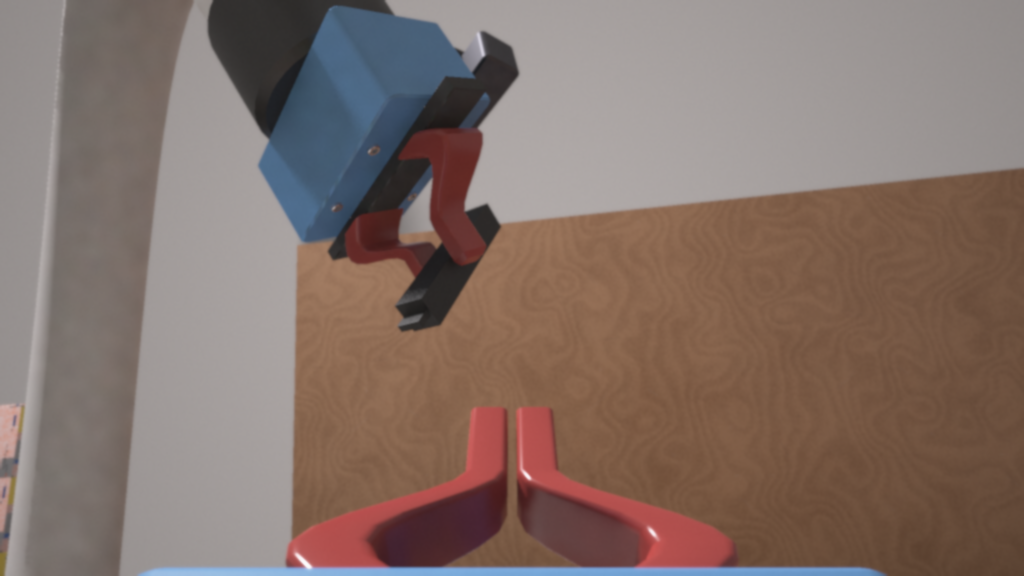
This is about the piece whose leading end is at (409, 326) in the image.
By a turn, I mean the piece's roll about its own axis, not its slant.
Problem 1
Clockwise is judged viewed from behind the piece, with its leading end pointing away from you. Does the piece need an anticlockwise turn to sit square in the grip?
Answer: No

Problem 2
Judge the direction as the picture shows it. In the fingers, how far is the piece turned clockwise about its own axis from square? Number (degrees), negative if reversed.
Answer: 23
